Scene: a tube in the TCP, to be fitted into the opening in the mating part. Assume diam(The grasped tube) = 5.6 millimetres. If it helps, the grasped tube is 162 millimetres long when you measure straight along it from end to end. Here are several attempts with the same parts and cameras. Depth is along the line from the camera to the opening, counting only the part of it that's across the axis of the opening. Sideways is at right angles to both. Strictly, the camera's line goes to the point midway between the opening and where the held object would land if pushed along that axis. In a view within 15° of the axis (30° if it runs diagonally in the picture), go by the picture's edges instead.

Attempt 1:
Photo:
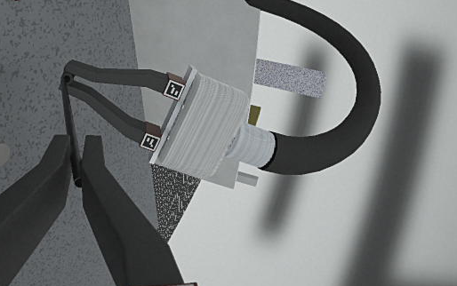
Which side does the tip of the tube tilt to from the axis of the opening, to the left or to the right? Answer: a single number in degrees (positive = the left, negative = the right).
9.1
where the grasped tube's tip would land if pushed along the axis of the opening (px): (64, 79)
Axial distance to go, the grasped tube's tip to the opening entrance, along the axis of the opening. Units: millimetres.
Unclear from this far: probably 0 to 29 mm. A closer look would help.

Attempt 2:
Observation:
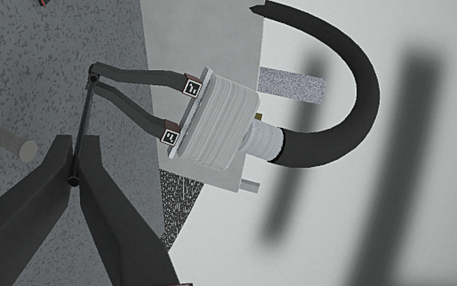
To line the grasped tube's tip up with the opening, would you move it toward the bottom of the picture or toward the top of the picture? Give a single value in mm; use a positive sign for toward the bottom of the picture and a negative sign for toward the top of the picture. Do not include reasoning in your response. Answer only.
1.9
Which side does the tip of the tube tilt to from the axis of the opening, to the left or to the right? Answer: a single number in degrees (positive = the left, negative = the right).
0.0
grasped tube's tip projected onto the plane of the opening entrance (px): (93, 77)
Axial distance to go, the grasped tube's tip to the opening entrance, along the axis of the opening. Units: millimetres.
Unclear when looking along the axis: probably 18 to 51 mm. A side view would settle it.

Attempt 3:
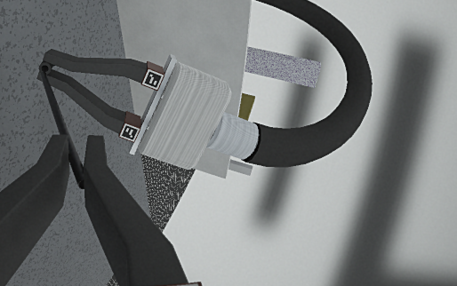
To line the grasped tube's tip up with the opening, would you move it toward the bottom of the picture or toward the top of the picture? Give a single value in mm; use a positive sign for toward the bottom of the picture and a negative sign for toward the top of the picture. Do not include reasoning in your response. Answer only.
-2.3
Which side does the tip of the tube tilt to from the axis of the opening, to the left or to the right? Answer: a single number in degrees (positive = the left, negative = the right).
16.5
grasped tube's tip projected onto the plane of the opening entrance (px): (45, 70)
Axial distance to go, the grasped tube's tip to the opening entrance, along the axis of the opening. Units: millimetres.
Unclear from this far: probably 1 to 31 mm. A closer look would help.
